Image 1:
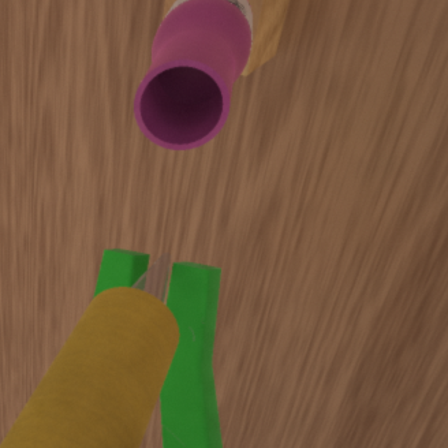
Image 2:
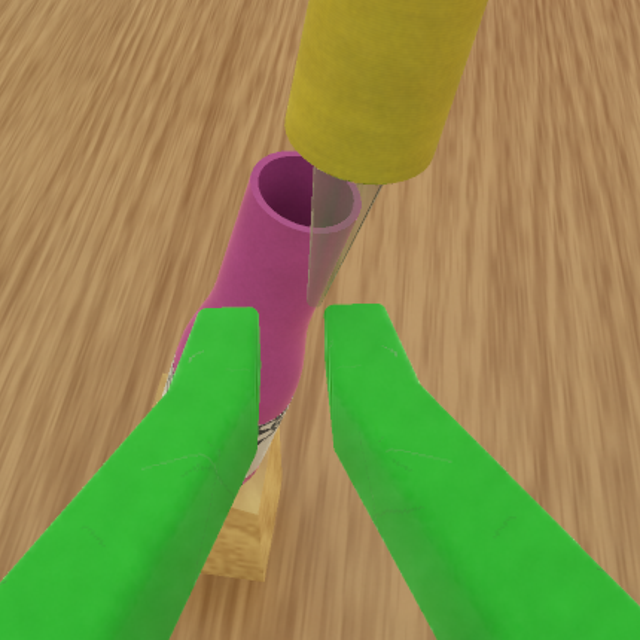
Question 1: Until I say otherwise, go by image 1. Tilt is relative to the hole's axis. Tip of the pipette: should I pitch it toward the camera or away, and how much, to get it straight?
Toward, 2°
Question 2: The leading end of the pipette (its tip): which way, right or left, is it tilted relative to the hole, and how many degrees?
Right, 6°
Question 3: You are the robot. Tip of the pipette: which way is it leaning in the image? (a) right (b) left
a
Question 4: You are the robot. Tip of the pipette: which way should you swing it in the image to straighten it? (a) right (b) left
b
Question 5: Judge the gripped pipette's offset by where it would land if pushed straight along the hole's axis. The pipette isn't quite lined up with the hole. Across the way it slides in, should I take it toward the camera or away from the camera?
toward
